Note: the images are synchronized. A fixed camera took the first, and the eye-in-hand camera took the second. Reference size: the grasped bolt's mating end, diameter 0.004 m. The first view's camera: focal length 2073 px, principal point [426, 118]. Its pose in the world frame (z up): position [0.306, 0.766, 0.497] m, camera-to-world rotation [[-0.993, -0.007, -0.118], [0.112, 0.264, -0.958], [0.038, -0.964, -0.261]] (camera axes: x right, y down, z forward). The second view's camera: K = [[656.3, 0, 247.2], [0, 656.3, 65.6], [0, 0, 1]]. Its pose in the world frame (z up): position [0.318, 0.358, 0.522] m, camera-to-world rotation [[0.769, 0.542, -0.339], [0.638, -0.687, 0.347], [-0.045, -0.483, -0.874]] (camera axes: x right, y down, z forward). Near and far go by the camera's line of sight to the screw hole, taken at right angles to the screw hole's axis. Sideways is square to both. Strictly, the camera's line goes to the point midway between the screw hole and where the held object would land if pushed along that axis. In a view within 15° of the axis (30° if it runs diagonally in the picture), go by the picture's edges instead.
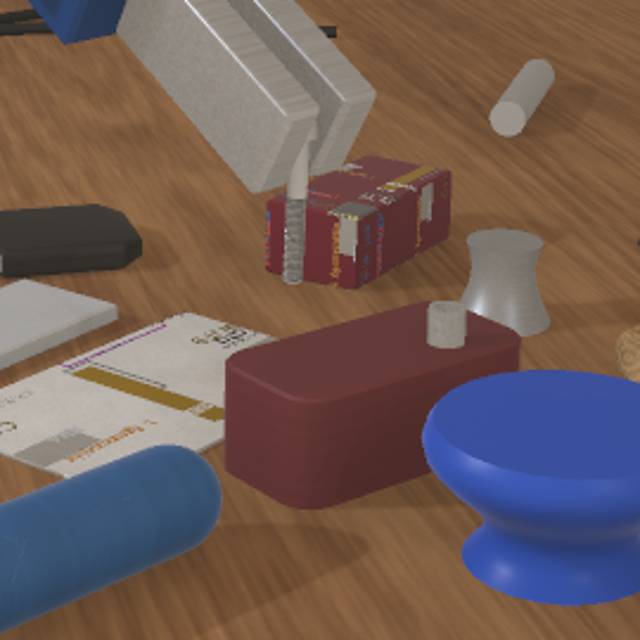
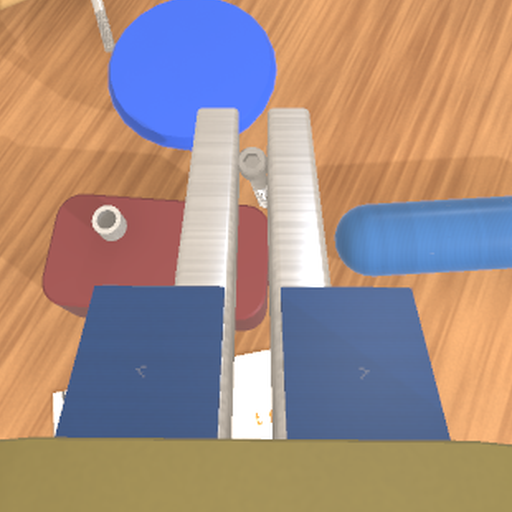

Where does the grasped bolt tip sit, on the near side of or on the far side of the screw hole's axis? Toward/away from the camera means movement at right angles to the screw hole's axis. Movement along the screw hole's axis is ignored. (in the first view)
Near side

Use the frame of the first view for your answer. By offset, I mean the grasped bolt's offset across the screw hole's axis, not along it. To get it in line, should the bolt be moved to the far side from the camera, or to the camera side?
To the far side from the camera, 30.8 mm.

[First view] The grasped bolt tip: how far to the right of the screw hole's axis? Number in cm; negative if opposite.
-3.08

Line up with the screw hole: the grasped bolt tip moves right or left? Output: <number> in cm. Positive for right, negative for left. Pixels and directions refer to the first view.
+3.08

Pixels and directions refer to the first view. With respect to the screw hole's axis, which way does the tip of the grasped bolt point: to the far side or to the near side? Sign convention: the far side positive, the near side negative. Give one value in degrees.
-4.8

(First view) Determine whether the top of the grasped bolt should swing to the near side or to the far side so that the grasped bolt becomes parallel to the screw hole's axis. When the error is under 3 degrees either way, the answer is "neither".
Near side

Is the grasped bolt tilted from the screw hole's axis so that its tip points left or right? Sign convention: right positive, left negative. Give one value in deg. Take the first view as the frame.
-1.2
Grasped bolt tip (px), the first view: [292, 280]
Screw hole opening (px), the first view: [447, 307]
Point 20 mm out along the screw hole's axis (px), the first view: [451, 214]
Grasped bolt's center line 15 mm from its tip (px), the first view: [296, 203]
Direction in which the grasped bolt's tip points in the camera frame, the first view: [-0.06, 0.98, 0.18]
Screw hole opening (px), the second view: [106, 219]
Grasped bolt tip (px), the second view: [266, 200]
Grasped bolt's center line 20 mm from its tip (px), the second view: [257, 177]
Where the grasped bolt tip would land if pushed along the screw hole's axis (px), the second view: [267, 218]
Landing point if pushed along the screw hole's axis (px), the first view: [290, 358]

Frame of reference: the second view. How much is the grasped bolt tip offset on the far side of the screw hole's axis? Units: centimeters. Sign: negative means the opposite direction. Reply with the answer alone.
-1.94
